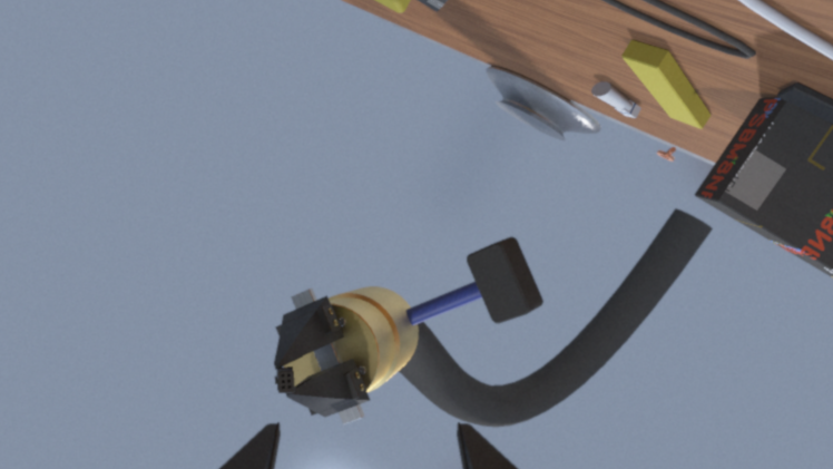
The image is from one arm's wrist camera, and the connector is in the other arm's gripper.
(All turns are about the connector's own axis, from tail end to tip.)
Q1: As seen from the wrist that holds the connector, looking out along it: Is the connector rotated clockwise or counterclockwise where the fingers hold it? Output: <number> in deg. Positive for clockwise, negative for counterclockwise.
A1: -19

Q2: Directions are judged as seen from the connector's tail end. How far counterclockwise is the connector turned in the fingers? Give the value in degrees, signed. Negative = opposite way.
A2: 19

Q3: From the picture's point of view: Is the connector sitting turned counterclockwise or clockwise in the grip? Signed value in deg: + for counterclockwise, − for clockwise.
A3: -19
